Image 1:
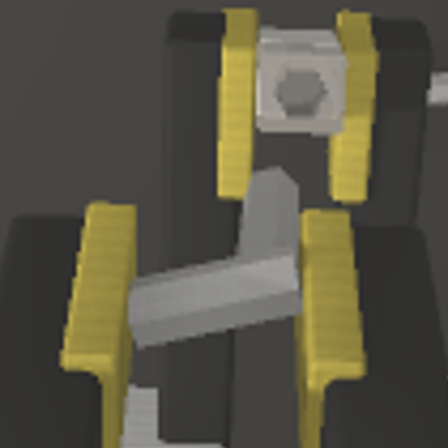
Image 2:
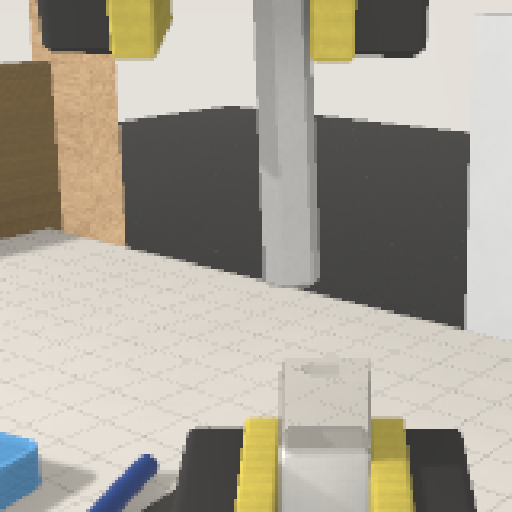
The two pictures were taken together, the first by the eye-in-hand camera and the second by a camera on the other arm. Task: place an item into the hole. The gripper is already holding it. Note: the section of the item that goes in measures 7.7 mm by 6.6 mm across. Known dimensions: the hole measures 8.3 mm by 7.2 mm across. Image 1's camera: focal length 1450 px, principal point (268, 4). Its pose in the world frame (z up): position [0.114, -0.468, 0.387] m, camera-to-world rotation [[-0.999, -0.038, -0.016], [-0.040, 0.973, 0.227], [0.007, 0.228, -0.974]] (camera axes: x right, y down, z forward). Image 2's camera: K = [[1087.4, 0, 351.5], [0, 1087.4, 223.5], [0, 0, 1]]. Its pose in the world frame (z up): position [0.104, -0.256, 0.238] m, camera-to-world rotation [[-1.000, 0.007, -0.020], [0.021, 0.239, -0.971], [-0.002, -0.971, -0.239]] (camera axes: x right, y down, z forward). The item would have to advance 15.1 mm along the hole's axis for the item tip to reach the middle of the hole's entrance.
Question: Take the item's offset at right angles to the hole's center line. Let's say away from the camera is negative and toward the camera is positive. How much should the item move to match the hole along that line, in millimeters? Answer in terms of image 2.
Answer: -11.1 mm
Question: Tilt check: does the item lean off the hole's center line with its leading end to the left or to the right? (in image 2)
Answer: Right
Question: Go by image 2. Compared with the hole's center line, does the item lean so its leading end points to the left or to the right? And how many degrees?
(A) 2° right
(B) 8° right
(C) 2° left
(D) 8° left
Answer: A
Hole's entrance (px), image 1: (301, 93)
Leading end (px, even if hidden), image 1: (271, 191)
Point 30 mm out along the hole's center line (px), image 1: (312, 138)
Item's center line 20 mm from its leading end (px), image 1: (268, 230)
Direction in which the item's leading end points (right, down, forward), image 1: [0.02, -0.11, 0.99]
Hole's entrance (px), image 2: (325, 369)
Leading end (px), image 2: (292, 283)
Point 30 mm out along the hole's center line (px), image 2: (327, 165)
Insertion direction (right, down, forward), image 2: [-0.01, 0.99, 0.14]
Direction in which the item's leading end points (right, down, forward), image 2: [0.03, 0.99, 0.13]
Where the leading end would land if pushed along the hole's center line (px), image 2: (292, 391)
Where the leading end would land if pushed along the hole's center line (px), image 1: (268, 165)
